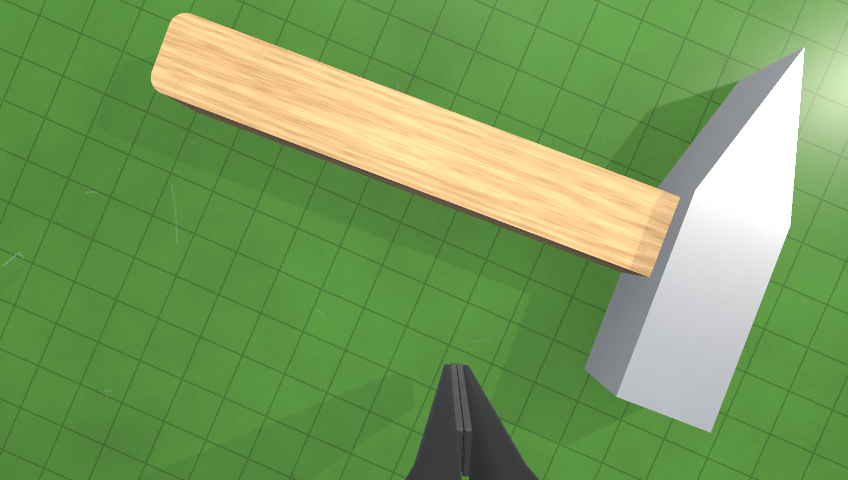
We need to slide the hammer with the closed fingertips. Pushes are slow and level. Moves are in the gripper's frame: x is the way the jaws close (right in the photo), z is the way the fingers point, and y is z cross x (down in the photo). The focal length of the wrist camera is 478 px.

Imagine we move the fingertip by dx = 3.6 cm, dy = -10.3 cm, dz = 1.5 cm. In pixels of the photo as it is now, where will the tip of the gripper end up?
[574, 77]

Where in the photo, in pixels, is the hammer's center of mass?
[666, 254]

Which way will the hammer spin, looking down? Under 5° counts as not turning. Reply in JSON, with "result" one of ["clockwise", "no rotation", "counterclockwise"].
{"result": "clockwise"}
